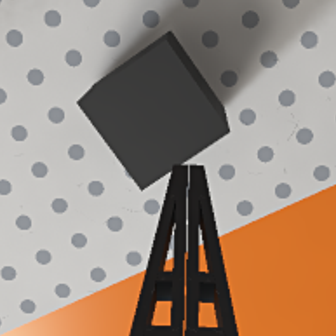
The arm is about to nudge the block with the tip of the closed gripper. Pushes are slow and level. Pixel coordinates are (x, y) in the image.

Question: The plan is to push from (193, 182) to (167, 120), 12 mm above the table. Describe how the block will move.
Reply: It slides along with almost no turn.
